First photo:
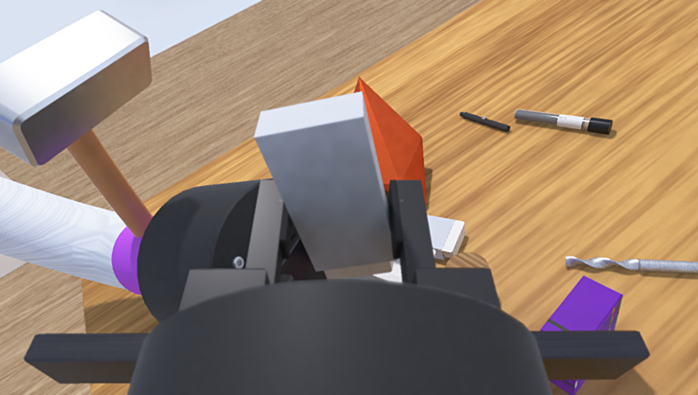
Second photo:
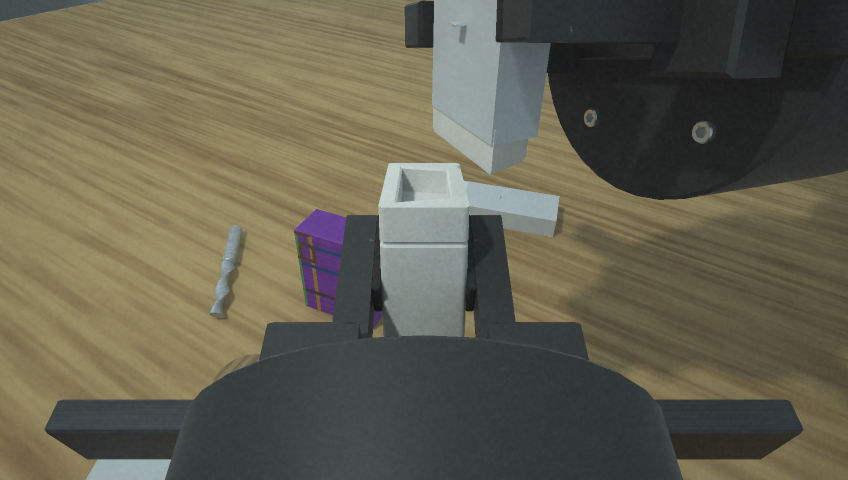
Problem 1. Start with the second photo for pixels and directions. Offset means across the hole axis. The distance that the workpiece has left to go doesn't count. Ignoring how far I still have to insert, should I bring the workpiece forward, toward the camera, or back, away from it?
I should bring it back.

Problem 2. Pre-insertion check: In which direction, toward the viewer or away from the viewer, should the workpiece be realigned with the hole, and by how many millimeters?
Away from the viewer, 1.9 mm

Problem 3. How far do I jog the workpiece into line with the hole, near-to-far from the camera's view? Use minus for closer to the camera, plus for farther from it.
+1.9 mm

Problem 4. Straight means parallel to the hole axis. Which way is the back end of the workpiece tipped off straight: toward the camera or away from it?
The back end is tipped toward the camera.

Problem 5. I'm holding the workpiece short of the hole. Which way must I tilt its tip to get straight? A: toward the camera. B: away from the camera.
A

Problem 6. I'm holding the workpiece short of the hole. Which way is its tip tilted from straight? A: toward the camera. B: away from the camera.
B

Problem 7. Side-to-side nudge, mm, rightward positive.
-12.4 mm

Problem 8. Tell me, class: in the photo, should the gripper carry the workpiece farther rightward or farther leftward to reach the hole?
It should carry it farther leftward.

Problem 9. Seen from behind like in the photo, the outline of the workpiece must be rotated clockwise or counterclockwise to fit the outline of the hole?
clockwise

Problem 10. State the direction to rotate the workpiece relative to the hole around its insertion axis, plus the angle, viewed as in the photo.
clockwise, 26°

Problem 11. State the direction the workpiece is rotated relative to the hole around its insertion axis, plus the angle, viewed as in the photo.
counterclockwise, 26°
